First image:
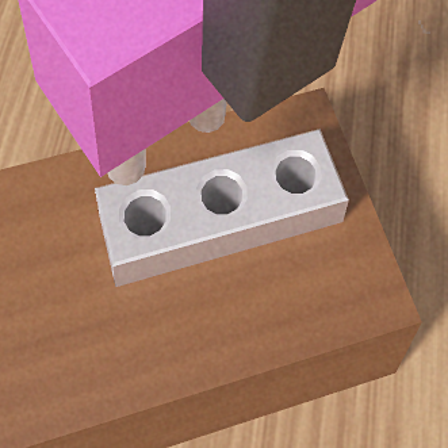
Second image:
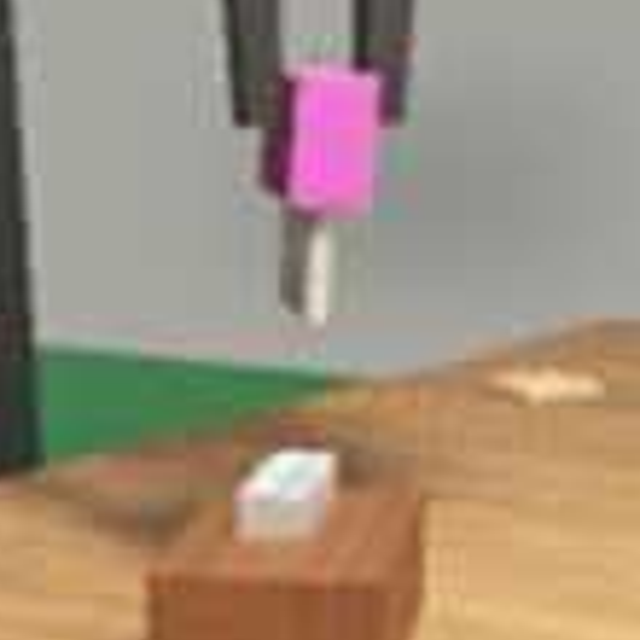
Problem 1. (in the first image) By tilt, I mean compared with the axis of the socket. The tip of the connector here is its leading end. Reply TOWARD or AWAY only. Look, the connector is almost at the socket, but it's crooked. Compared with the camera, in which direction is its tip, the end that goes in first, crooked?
AWAY
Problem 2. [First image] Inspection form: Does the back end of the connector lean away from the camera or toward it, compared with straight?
The back end leans 4° toward the camera.
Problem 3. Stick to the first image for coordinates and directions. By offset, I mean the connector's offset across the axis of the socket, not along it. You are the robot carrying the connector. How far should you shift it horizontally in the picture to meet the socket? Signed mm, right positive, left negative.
+2.5 mm
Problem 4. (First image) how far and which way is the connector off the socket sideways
2.5 mm left
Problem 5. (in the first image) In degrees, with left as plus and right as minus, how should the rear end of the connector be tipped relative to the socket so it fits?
+2°
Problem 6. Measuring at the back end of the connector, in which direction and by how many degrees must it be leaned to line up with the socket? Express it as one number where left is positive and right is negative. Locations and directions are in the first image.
+2°
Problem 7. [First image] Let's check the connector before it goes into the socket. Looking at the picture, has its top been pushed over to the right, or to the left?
Right
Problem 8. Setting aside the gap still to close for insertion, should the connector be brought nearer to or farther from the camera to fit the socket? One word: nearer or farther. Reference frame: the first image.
farther
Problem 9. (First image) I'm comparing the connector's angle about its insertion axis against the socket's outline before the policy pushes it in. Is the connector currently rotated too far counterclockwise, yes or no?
Yes.
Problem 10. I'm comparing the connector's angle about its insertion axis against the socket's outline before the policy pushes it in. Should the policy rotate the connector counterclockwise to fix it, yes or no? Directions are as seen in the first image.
No.
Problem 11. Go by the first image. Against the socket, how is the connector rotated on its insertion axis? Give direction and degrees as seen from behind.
Anticlockwise 19°
